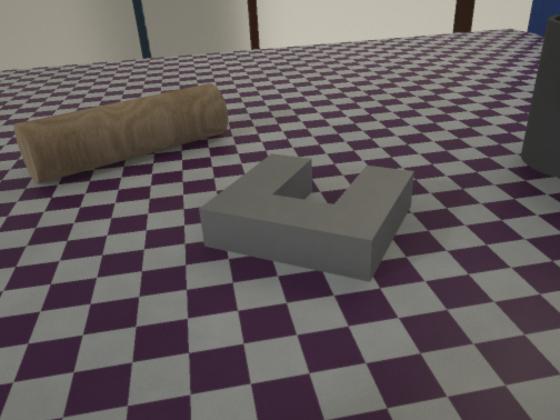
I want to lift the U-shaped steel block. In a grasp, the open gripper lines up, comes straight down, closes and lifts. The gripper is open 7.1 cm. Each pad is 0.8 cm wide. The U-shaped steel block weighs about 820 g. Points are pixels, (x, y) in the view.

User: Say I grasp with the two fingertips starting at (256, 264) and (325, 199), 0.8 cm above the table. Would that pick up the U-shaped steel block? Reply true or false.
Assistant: true
